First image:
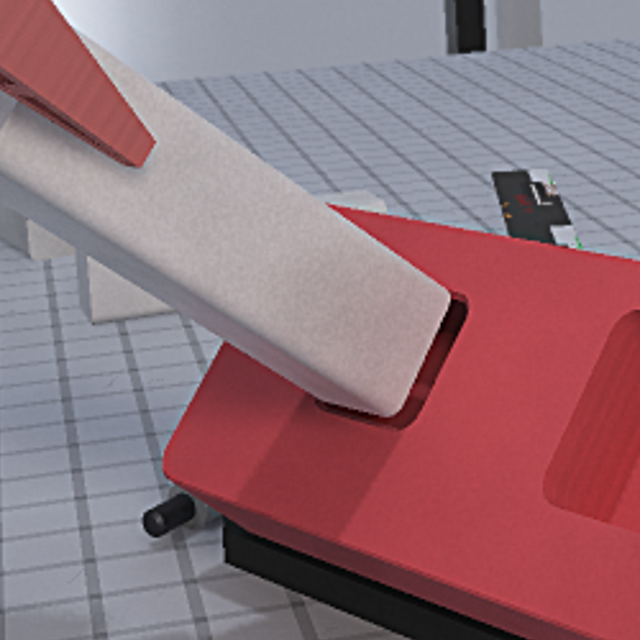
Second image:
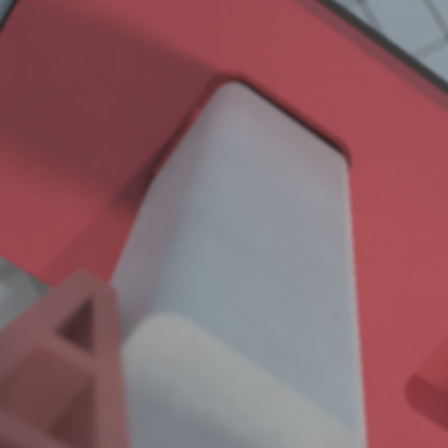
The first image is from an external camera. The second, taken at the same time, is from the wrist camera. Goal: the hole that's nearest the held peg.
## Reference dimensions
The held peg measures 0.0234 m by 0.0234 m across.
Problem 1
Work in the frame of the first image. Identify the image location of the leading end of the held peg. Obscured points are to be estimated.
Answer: (382, 345)
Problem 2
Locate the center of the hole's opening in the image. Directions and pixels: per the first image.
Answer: (390, 351)
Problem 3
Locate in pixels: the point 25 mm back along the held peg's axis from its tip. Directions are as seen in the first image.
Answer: (278, 276)
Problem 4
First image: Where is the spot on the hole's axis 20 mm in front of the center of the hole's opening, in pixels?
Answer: (317, 294)
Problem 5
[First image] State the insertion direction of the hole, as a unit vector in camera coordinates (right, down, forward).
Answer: [0.56, 0.57, 0.60]
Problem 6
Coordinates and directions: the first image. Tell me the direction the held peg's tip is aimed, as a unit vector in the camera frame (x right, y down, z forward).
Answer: [0.64, 0.53, 0.55]
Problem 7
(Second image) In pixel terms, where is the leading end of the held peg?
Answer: (245, 183)
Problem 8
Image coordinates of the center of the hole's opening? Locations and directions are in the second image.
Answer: (243, 177)
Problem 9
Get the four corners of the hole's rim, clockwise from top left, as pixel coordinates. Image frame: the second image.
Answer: (225, 67), (354, 156), (260, 277), (136, 197)
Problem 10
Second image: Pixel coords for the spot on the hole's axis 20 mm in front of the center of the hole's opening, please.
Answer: (248, 221)
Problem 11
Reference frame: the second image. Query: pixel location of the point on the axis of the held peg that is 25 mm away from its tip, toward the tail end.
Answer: (235, 239)
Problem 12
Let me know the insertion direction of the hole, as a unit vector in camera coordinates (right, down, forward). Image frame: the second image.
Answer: [0.07, -0.50, 0.87]
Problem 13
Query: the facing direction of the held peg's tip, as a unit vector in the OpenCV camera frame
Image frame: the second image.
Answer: [0.16, -0.48, 0.86]
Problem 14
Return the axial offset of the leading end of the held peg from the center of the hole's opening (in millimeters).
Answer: 3
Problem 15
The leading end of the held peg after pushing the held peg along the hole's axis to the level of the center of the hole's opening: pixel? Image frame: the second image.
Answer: (244, 178)
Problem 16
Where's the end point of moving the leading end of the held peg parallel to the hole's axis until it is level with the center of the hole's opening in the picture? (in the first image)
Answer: (391, 352)
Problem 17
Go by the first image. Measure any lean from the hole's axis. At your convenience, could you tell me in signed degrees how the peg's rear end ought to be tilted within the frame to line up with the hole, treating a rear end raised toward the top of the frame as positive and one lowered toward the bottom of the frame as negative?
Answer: +4°
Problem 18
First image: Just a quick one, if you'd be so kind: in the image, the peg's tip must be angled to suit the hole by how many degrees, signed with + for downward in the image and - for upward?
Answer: +4°
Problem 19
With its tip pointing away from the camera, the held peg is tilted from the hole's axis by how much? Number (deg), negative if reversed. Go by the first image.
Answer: -4
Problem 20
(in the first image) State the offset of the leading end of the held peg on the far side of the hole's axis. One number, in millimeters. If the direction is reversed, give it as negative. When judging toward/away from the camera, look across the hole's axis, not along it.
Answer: 0
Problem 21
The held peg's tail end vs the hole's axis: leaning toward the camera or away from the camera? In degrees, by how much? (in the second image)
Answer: 1° toward
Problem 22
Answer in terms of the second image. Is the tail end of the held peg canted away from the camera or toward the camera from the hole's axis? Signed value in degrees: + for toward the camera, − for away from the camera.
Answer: +1
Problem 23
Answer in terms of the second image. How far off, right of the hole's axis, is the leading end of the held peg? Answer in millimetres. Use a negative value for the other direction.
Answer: 0
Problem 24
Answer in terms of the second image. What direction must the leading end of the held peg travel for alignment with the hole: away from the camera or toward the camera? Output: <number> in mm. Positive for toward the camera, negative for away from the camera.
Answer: 0
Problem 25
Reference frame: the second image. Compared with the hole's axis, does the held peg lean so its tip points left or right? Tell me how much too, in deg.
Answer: 5° right
